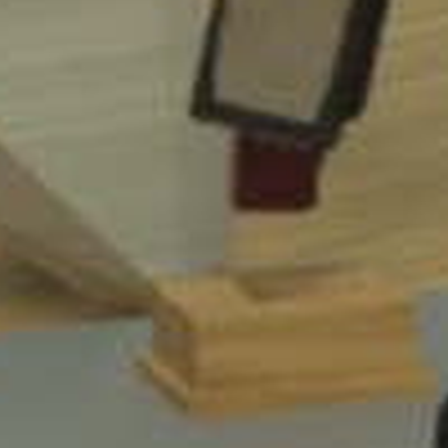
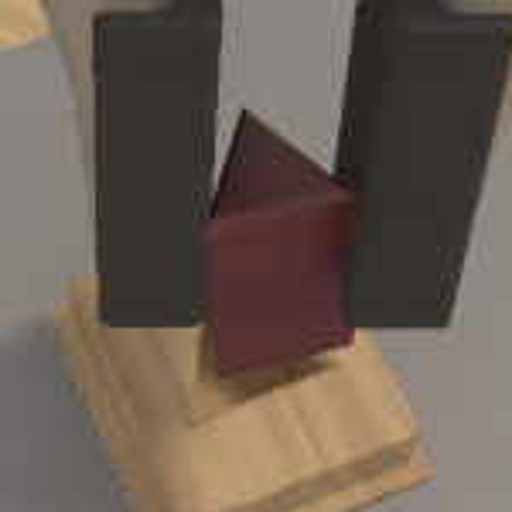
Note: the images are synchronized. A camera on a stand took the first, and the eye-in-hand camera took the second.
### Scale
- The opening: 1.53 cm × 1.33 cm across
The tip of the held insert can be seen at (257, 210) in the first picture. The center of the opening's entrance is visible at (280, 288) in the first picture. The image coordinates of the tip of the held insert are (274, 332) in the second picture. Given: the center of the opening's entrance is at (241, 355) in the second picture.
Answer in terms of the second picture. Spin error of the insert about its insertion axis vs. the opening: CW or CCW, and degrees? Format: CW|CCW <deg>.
CW 9
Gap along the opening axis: 10.8 mm
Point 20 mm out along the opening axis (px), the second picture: (254, 270)
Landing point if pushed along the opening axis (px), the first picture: (261, 292)
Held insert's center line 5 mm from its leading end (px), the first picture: (260, 171)
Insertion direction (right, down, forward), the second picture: [0.01, 0.33, 0.94]
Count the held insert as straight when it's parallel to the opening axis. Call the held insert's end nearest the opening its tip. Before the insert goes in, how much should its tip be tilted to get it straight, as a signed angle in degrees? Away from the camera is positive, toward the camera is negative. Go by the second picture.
+4°
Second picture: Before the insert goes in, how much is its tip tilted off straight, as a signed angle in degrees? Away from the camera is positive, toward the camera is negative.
-4°
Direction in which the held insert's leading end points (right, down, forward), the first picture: [-0.06, 1.00, 0.01]
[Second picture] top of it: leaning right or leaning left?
left
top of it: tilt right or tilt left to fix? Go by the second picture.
right
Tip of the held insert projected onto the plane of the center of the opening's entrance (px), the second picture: (266, 374)
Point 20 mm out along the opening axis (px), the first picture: (274, 135)
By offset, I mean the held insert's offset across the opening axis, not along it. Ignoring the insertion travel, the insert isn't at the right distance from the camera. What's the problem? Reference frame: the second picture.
It's too close to the camera.
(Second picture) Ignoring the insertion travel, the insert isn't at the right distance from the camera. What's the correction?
Move it farther from the camera.
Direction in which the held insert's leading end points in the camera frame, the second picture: [0.11, 0.41, 0.91]
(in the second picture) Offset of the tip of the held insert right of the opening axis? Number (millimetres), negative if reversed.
+2.8
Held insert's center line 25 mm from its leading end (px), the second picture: (267, 188)
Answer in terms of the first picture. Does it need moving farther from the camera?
Yes.
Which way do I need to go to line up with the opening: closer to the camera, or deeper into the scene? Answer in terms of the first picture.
Deeper into the scene.
